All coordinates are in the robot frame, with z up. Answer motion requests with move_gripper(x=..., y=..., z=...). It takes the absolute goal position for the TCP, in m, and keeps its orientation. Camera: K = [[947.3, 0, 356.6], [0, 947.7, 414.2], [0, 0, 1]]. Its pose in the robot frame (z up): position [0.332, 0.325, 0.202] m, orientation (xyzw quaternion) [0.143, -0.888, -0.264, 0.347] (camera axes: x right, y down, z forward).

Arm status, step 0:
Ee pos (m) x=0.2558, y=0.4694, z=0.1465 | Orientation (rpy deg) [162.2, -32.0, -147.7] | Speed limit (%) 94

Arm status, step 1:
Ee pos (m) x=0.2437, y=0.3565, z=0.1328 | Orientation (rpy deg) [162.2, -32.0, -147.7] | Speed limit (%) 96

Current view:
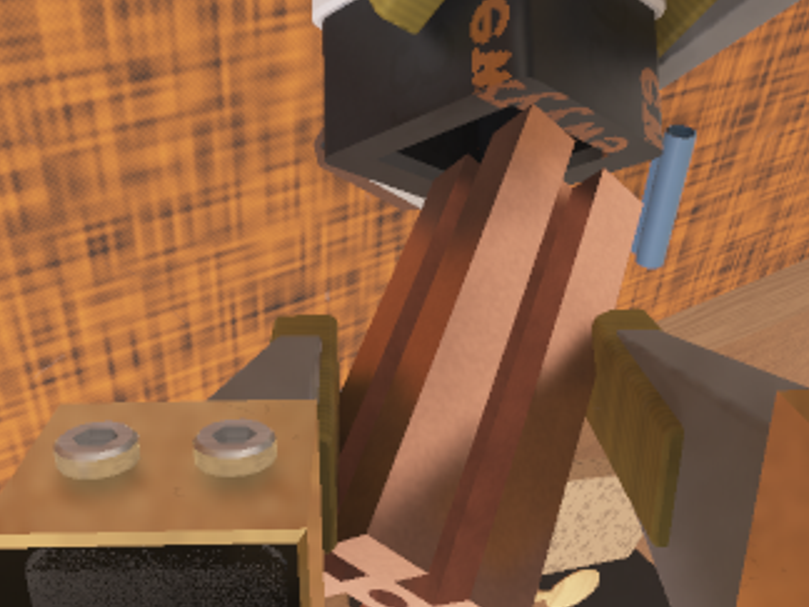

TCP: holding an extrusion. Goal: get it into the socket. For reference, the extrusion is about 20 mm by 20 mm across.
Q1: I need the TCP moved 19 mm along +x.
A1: move_gripper(x=0.2627, y=0.3565, z=0.1328)

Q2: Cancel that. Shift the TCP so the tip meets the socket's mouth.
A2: move_gripper(x=0.2403, y=0.3561, z=0.1204)

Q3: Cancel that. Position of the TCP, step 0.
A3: x=0.2558, y=0.4694, z=0.1465
